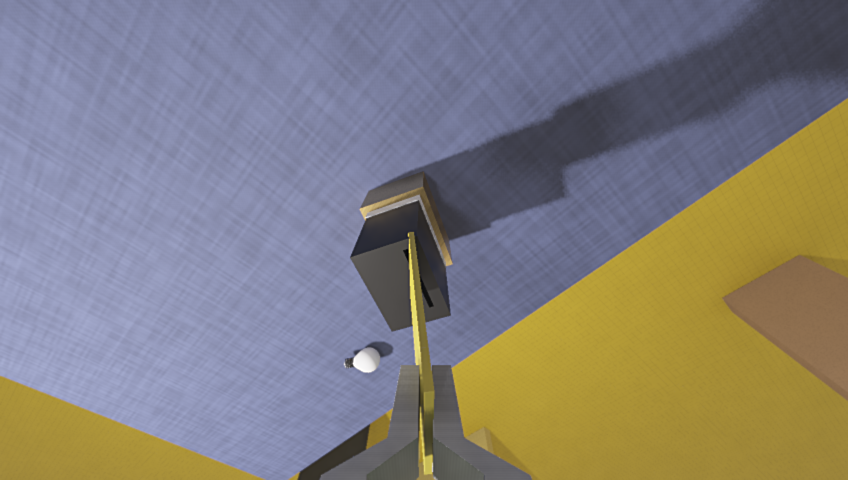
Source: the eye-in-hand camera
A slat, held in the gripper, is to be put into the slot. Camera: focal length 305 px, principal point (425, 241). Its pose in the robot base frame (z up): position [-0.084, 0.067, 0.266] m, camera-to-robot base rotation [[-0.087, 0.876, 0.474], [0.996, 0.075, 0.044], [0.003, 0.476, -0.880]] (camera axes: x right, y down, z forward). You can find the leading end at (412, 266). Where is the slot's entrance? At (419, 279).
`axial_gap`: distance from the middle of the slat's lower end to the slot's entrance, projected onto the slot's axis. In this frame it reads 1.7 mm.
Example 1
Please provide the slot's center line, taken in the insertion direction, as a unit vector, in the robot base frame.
[0.00, 0.00, -1.00]
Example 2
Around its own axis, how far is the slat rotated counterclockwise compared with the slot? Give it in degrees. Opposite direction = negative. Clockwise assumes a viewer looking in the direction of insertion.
-20.0
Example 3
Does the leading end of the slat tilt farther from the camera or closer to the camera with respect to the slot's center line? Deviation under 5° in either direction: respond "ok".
ok
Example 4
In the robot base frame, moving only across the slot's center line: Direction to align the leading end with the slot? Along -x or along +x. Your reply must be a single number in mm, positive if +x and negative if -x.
11
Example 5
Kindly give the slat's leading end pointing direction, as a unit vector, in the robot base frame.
[0.00, -0.09, -1.00]
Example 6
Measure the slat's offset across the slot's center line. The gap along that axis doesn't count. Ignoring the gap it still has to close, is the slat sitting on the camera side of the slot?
Yes
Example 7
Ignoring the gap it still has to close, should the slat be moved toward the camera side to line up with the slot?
No
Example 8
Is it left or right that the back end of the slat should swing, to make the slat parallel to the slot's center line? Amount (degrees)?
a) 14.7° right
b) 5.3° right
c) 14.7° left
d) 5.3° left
d
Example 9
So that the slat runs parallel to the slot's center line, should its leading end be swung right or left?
right
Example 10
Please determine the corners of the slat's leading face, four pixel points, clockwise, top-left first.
(408, 232), (413, 231), (415, 296), (410, 296)
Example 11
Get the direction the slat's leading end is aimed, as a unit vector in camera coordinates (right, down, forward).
[-0.09, -0.48, 0.87]
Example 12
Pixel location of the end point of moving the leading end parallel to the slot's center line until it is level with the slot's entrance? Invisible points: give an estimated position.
(412, 264)
